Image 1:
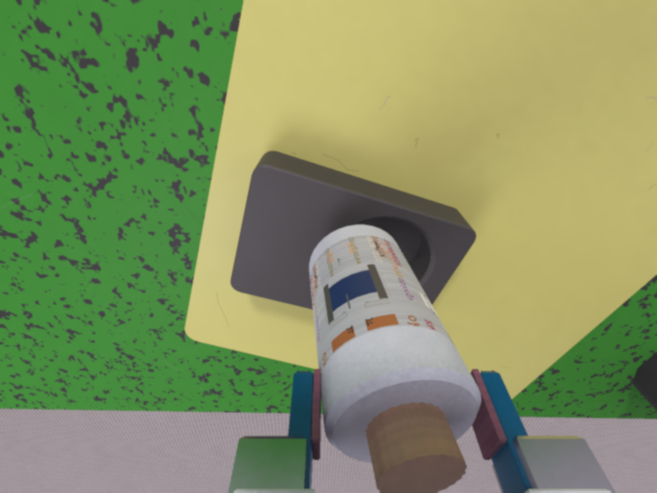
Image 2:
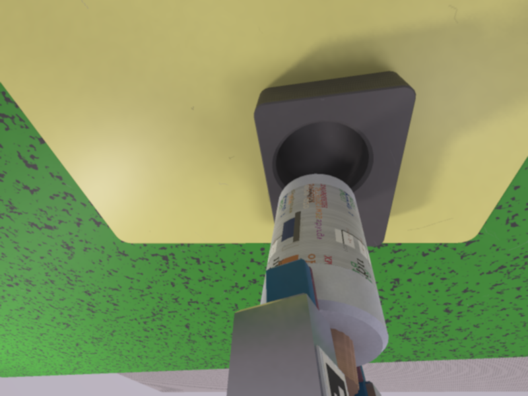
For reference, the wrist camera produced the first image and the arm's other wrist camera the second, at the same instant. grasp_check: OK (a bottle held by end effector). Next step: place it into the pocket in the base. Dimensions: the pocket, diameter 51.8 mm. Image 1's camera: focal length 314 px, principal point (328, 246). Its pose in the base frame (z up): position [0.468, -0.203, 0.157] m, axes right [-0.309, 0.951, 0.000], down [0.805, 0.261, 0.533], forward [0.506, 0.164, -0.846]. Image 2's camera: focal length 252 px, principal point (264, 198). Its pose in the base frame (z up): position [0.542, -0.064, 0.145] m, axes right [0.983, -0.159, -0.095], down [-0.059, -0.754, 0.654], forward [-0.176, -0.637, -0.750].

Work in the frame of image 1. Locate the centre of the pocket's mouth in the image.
(381, 264)
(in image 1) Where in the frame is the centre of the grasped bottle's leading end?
(354, 263)
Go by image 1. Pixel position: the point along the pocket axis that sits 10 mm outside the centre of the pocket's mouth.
(384, 275)
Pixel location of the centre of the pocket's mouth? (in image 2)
(321, 166)
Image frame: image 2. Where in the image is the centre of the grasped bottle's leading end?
(316, 204)
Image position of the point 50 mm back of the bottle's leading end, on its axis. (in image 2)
(317, 276)
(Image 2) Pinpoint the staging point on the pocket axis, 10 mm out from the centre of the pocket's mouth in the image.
(322, 177)
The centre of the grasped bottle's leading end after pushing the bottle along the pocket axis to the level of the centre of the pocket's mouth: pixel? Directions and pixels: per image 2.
(314, 191)
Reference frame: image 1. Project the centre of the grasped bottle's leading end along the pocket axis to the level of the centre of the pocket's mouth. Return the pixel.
(352, 249)
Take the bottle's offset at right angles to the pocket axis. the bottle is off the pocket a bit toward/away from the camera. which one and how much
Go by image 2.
away, 17 mm
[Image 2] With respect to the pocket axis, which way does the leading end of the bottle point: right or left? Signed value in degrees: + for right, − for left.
2
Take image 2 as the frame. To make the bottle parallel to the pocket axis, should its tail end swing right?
yes
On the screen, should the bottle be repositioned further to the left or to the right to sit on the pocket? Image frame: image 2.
It should be repositioned further to the right.
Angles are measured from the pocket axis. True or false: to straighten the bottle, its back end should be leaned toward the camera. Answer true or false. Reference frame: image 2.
false
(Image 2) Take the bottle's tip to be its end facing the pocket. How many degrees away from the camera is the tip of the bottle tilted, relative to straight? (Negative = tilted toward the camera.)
6°
